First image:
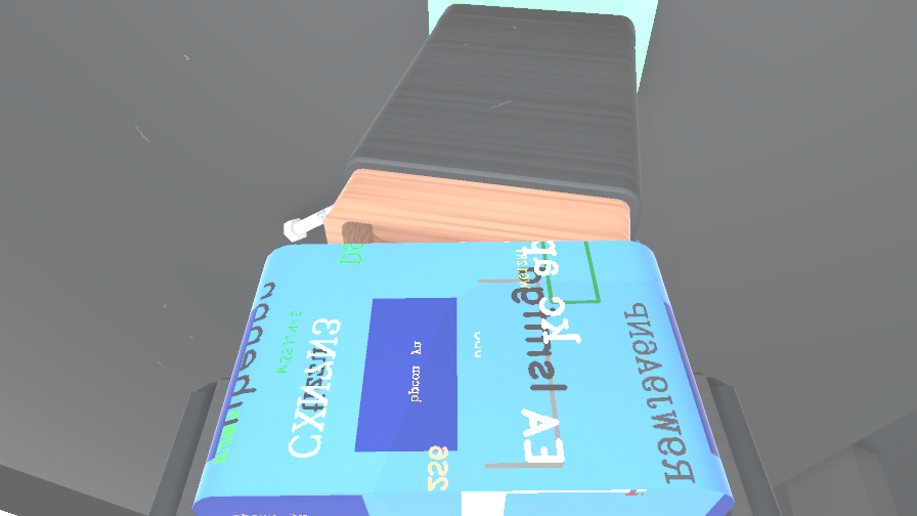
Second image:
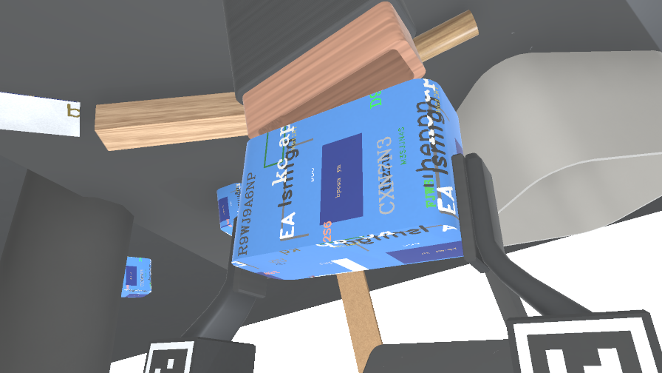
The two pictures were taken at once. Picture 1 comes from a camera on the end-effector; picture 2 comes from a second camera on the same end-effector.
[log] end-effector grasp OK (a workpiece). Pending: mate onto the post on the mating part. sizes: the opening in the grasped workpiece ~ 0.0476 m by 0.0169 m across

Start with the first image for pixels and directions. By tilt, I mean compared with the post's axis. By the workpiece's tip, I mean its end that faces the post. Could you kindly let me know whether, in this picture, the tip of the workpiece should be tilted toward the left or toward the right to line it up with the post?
The tip should be tilted toward the right.
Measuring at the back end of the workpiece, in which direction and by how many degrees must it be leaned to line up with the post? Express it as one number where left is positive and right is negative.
+13°
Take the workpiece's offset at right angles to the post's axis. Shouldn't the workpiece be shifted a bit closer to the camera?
No
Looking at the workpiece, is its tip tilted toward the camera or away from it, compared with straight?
toward
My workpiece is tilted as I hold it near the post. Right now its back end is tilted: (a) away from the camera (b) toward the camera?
a
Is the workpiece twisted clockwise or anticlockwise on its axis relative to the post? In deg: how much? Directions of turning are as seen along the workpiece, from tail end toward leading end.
0°
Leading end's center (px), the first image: [460, 293]
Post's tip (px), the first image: [470, 271]
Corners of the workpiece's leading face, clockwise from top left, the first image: [256, 243], [664, 238], [628, 335], [293, 339]
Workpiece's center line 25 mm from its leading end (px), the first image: [462, 466]
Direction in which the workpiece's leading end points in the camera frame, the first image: [-0.01, -0.74, 0.67]
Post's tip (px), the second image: [333, 105]
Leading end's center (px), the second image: [345, 133]
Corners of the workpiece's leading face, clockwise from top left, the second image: [238, 142], [431, 70], [463, 124], [289, 175]
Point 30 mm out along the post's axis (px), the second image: [362, 211]
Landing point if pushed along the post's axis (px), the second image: [339, 110]
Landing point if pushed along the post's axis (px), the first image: [470, 258]
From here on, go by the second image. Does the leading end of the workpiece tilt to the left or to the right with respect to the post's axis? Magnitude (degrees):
Right, 13°
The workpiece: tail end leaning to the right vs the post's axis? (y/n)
No
